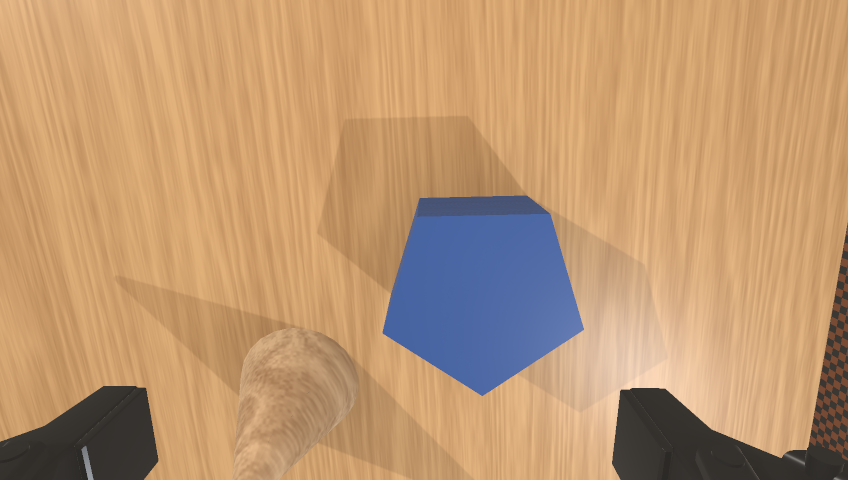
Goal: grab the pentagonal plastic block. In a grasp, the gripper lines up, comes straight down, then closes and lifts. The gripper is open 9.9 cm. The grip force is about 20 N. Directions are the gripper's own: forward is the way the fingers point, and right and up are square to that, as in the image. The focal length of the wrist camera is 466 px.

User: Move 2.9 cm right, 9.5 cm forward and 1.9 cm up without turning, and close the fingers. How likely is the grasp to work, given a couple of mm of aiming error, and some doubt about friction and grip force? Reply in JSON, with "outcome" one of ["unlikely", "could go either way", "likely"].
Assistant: {"outcome": "likely"}

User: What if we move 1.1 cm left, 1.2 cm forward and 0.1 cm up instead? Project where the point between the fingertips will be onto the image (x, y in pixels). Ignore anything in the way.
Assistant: (342, 391)

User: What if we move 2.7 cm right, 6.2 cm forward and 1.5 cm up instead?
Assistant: (480, 269)

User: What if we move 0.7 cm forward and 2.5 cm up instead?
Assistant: (383, 306)
